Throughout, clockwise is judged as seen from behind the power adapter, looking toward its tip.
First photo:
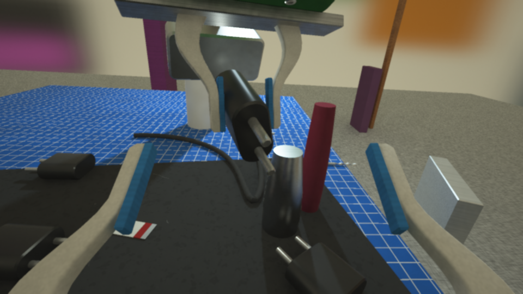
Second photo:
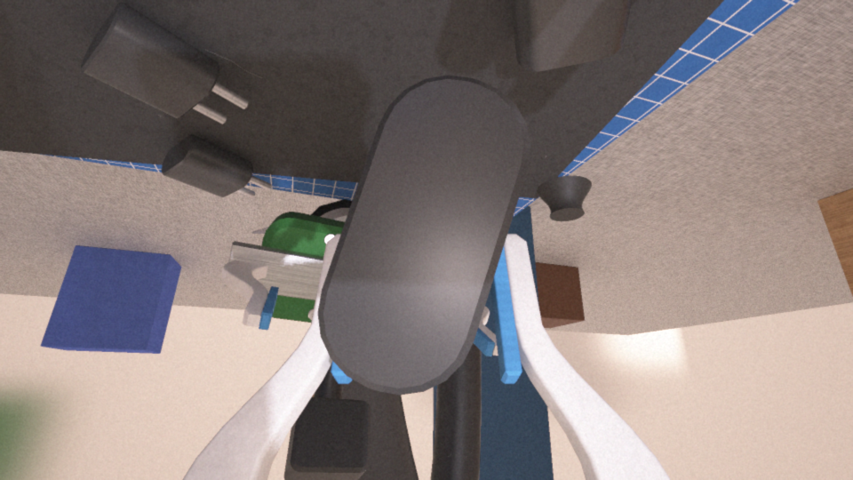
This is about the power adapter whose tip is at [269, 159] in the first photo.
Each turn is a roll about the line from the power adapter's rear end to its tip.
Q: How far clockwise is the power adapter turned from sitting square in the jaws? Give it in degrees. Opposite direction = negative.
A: +18
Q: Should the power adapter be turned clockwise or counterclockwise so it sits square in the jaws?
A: Counterclockwise
